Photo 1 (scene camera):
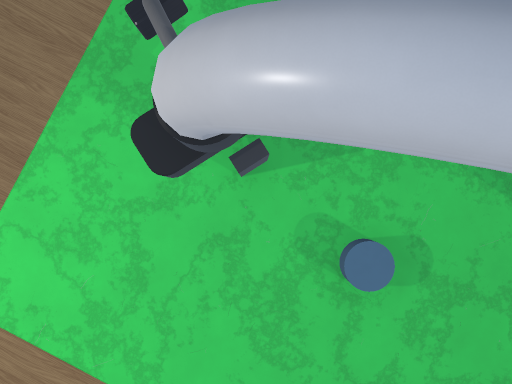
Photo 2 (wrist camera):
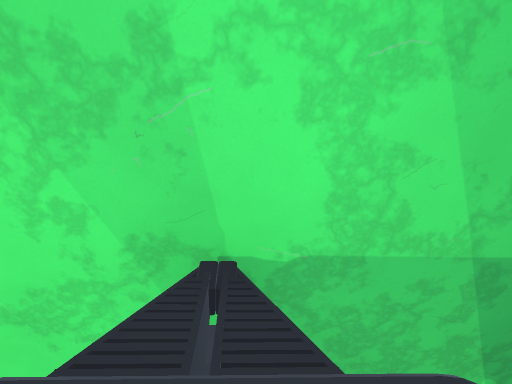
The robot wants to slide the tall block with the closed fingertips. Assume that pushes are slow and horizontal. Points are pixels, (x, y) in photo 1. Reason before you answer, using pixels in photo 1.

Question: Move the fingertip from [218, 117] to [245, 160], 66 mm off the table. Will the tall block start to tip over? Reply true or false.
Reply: Center of mass: [249, 159]
The push is 66 mm up, and the edge of the base is 10 mm past the center of mass.
Tipping takes table friction over about 0.2, and most tables have more.
Answer: true
